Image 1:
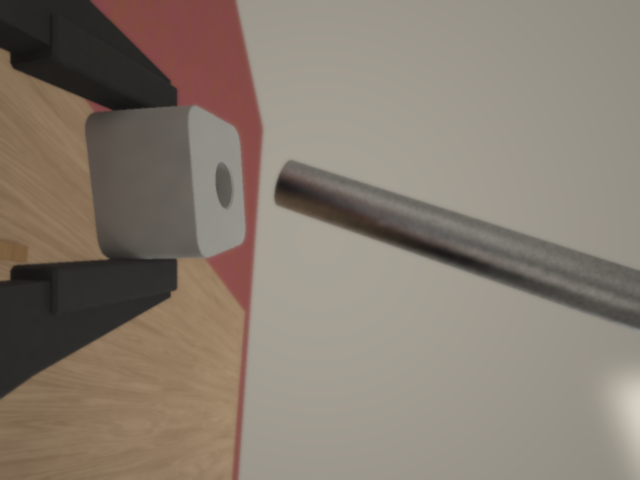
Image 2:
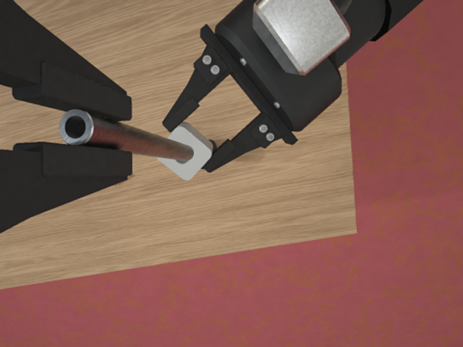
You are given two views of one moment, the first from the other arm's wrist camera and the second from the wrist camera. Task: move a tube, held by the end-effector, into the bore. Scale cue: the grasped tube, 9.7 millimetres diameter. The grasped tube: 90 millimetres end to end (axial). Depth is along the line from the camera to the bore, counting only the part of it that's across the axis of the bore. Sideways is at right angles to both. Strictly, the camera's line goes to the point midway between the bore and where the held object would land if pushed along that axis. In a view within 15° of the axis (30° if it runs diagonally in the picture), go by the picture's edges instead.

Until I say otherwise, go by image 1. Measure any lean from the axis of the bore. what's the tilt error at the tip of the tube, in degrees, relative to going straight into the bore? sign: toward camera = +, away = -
-10°
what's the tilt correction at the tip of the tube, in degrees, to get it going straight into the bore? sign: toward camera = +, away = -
+10°
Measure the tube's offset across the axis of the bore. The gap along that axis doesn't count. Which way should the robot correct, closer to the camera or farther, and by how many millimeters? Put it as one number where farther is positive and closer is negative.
+8.5 mm
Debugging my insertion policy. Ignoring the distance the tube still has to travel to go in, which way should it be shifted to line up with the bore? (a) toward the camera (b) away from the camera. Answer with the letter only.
b
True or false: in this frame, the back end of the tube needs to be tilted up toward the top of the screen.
True
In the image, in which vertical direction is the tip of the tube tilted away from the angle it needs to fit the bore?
Up
